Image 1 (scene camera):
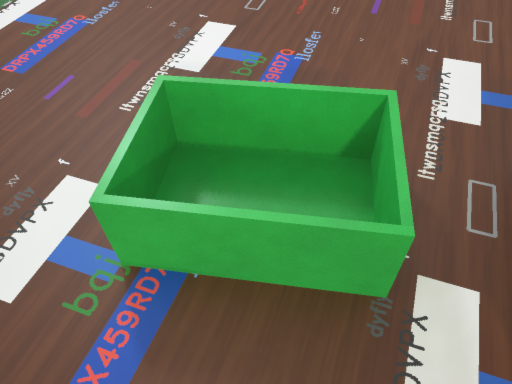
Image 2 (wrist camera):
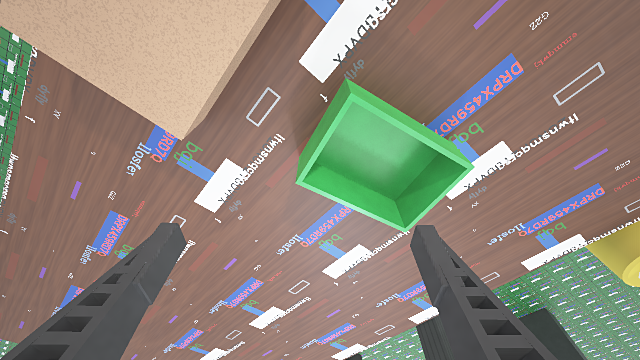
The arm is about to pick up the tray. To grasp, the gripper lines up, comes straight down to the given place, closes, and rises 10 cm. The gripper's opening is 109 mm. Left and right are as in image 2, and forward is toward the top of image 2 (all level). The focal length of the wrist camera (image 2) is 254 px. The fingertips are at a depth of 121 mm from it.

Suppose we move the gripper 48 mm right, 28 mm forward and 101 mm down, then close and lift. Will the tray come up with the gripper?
No

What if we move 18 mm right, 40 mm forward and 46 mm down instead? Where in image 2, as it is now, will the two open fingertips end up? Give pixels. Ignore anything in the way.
[233, 118] and [435, 120]

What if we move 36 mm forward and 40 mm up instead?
[72, 247] and [484, 250]

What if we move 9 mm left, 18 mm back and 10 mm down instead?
[185, 243] and [384, 244]

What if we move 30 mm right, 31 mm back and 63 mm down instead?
[273, 201] and [419, 202]

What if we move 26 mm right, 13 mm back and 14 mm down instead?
[249, 231] and [447, 232]

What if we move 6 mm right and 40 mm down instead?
[223, 185] and [403, 187]

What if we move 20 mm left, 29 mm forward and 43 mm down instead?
[165, 139] and [363, 141]
